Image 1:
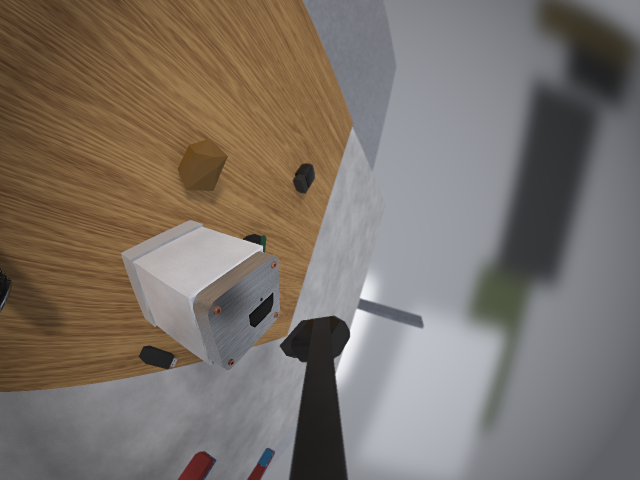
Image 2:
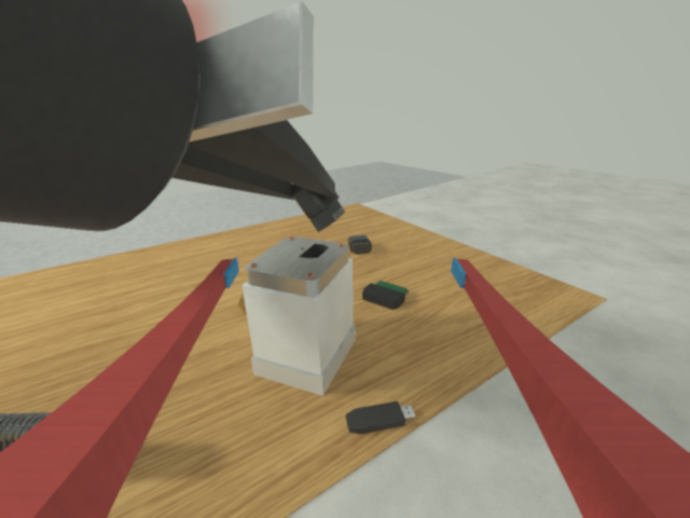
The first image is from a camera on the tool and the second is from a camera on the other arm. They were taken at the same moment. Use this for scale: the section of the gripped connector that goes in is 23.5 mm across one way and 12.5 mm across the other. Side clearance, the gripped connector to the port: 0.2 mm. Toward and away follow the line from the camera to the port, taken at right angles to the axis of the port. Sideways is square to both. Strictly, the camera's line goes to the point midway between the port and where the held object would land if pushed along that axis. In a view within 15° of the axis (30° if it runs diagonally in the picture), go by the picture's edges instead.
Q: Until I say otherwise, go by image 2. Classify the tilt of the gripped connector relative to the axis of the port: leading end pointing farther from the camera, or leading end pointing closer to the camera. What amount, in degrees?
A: Closer, 14°
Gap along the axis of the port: 22 mm
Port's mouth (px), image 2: [315, 251]
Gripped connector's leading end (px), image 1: [295, 340]
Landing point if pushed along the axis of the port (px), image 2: [334, 253]
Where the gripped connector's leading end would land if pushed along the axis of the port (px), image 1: [264, 326]
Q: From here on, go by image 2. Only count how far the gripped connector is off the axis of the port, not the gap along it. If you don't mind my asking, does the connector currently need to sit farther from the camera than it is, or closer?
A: farther
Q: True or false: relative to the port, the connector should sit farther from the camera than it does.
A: True
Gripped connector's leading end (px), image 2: [333, 221]
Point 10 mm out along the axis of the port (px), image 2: [314, 236]
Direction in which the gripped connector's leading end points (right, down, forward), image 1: [-0.76, 0.28, 0.58]
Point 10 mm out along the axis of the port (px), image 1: [276, 317]
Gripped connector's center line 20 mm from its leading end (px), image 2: [314, 193]
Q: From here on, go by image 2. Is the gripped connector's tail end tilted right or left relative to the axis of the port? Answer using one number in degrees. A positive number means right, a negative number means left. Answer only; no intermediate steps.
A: -32
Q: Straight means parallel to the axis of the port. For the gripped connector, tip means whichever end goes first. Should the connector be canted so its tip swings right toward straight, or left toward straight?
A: Left
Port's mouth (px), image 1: [262, 311]
